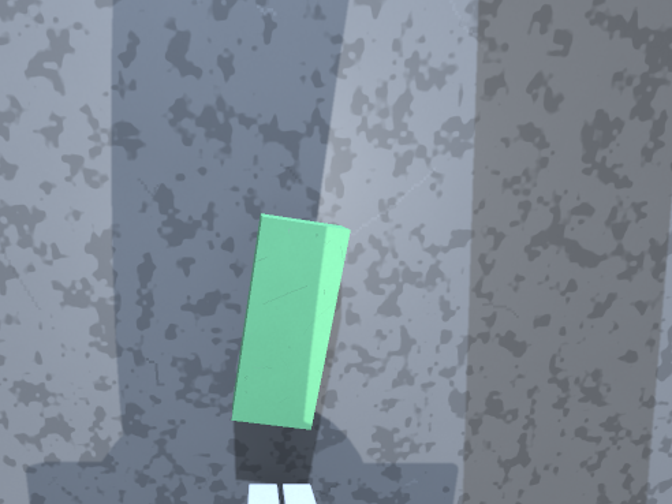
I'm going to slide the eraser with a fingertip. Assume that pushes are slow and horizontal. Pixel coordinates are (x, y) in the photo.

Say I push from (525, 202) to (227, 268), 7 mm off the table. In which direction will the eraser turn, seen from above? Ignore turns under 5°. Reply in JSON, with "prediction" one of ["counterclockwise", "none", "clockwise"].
{"prediction": "counterclockwise"}

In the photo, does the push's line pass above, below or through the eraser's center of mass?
Above it

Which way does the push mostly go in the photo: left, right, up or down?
left
